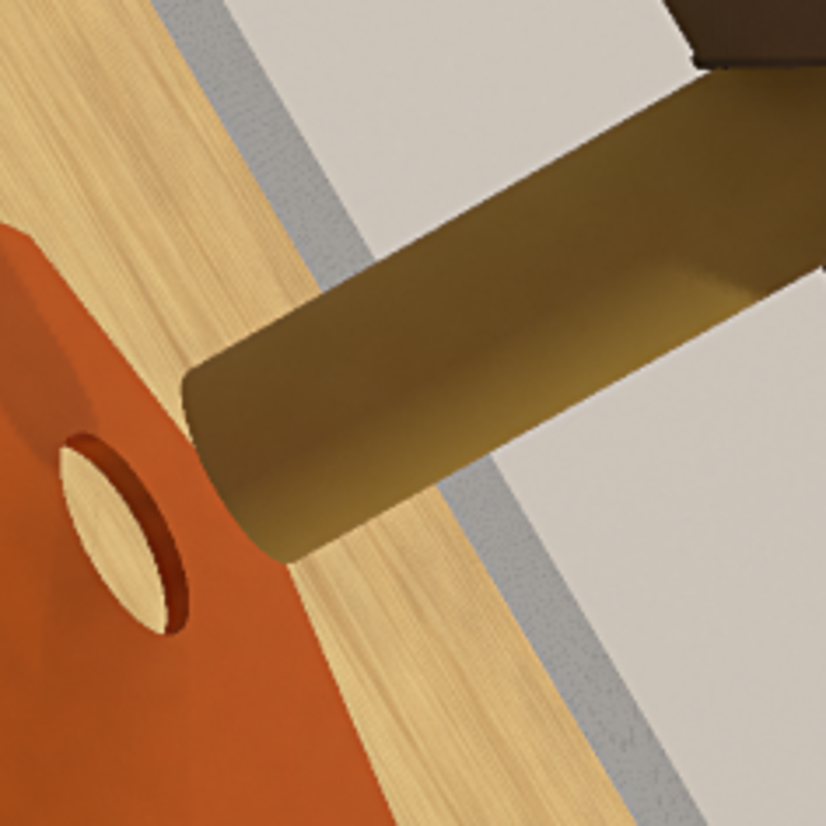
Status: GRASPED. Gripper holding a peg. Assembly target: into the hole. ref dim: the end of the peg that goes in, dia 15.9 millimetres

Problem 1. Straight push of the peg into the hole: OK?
Yes. It's lined up and straight, so push it straight in.

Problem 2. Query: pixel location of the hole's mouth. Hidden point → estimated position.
[126, 532]

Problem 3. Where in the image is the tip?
[242, 465]

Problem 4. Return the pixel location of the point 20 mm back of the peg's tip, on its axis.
[480, 330]

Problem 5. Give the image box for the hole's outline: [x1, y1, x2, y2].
[60, 432, 189, 635]

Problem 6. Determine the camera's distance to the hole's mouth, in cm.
15.2 cm

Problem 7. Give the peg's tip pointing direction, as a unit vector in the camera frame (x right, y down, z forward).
[-0.86, 0.50, 0.09]

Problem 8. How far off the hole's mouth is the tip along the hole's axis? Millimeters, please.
10.0 mm

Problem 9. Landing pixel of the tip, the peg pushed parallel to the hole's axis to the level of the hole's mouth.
[126, 530]

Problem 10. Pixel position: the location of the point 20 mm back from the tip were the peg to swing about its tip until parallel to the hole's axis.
[480, 331]
